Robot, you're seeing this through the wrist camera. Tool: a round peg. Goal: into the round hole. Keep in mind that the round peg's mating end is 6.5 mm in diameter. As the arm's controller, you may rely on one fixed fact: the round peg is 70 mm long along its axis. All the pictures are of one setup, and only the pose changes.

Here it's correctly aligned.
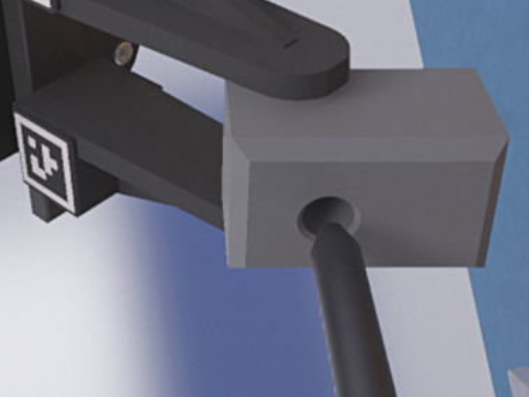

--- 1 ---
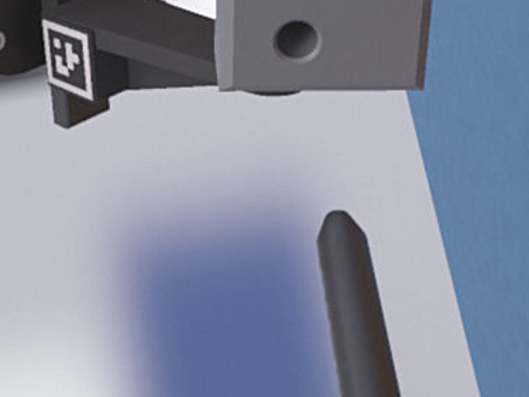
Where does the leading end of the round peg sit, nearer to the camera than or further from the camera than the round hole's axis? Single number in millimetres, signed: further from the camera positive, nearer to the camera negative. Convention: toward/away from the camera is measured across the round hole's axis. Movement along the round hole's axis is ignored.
4.6
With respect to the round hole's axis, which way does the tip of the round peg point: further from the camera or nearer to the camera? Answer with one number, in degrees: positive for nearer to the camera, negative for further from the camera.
10
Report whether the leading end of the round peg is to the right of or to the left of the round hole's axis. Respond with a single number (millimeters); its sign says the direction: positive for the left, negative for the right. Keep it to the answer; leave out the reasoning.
1.4
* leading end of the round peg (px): (337, 219)
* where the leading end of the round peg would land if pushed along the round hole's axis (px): (295, 67)

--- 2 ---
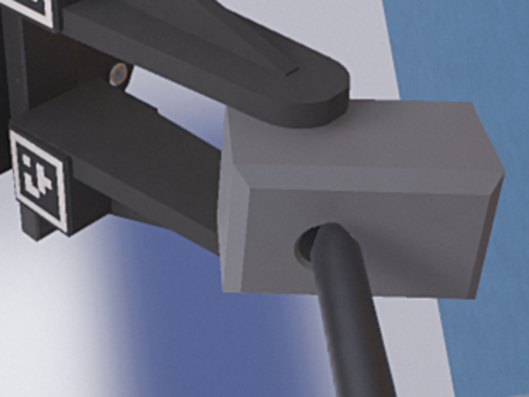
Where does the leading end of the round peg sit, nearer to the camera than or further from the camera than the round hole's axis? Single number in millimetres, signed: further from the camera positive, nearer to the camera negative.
-4.3
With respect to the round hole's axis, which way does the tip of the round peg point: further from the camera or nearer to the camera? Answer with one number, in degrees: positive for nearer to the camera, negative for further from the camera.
1
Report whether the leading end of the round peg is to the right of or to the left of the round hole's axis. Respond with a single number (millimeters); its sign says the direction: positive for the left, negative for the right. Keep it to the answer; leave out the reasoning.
-1.2
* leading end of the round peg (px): (331, 232)
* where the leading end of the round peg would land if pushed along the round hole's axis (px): (329, 222)

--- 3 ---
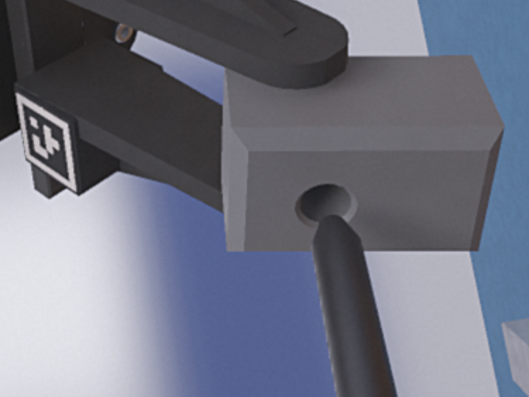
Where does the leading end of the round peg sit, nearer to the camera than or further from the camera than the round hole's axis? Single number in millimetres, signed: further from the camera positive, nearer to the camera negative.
-1.6
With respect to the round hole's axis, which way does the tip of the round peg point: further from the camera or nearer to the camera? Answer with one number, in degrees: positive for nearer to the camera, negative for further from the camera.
0
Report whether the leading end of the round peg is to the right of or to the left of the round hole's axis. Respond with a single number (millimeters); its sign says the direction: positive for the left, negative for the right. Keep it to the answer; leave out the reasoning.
-0.3
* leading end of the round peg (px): (332, 224)
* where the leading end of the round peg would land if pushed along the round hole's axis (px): (326, 197)

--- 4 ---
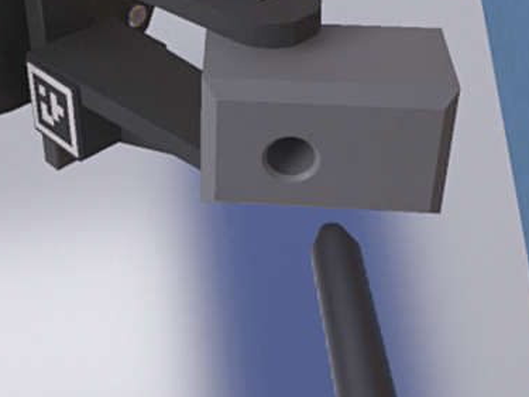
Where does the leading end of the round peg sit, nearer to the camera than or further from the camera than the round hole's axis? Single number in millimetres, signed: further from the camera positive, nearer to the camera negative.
0.8
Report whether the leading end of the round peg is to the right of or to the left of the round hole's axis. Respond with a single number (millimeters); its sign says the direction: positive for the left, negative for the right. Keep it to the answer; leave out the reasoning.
-4.7
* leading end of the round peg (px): (331, 232)
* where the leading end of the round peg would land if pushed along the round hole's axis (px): (324, 162)

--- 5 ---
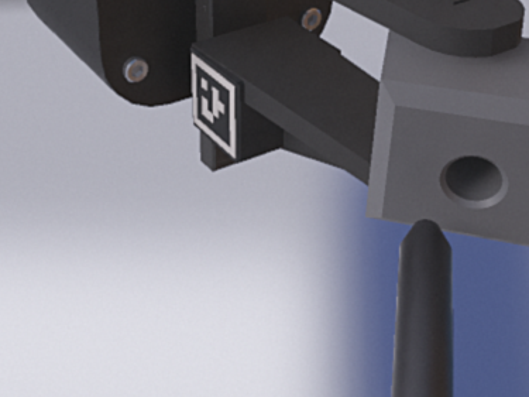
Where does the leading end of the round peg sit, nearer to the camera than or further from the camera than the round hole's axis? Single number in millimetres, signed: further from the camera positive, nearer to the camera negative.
5.3
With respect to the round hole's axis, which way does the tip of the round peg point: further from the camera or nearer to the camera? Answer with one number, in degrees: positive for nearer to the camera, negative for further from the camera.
4
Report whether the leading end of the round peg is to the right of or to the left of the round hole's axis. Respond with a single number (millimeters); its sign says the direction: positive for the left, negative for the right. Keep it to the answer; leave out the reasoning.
5.5
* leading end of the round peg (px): (426, 229)
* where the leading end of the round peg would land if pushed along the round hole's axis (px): (427, 210)

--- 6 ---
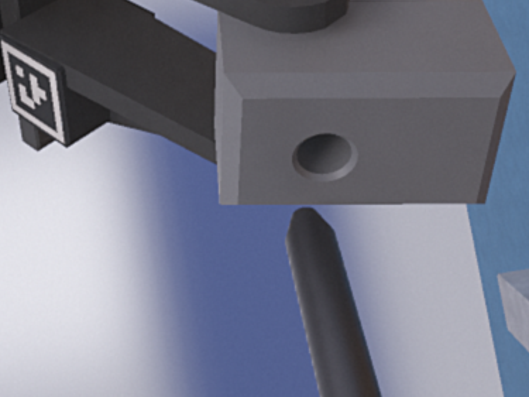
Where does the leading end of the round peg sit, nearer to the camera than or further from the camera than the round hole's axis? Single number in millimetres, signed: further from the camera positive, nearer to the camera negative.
6.9
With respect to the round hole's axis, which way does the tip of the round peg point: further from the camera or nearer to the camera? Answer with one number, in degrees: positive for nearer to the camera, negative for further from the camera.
1
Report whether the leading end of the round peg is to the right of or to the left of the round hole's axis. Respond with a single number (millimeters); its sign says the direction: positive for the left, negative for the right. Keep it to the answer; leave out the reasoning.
3.8
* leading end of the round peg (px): (304, 216)
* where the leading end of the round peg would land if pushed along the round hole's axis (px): (302, 200)

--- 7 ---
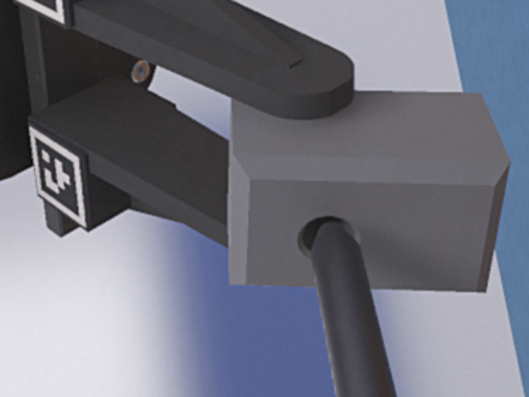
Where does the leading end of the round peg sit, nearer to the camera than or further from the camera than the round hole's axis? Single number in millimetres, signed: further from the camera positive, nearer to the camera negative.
-2.9
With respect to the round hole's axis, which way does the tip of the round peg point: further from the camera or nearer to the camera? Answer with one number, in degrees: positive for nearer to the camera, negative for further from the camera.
2
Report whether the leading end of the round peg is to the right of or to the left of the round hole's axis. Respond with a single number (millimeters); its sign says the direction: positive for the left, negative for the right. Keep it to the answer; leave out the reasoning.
-0.5
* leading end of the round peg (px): (331, 232)
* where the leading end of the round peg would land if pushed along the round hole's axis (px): (329, 222)
